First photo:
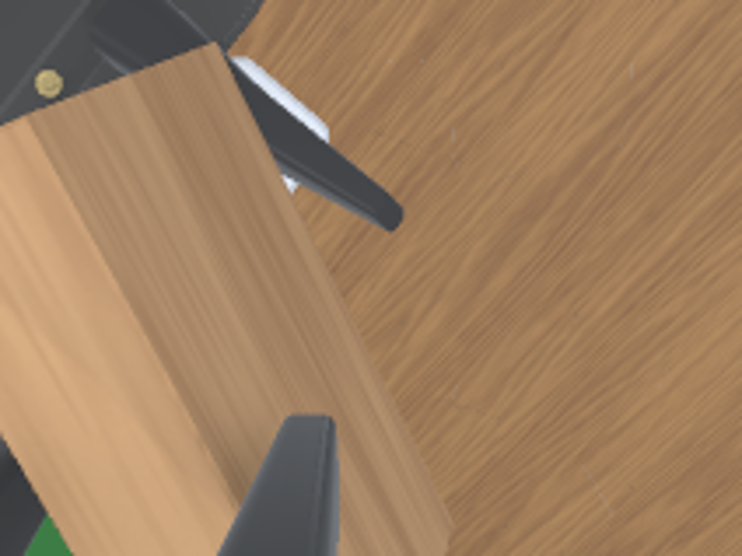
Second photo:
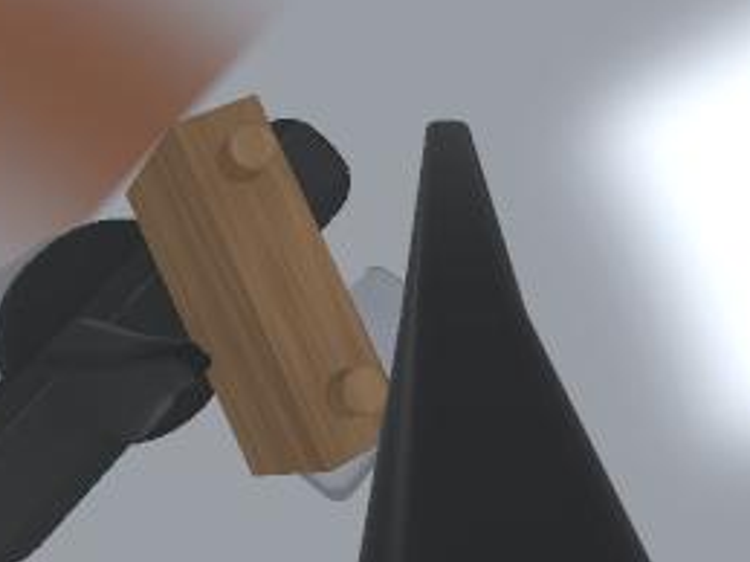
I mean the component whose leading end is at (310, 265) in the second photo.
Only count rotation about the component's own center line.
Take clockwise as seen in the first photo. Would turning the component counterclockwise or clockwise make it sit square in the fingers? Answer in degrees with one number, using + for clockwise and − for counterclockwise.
23.5

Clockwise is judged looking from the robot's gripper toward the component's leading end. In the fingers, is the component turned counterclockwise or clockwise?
Counterclockwise

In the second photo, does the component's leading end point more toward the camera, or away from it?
Toward
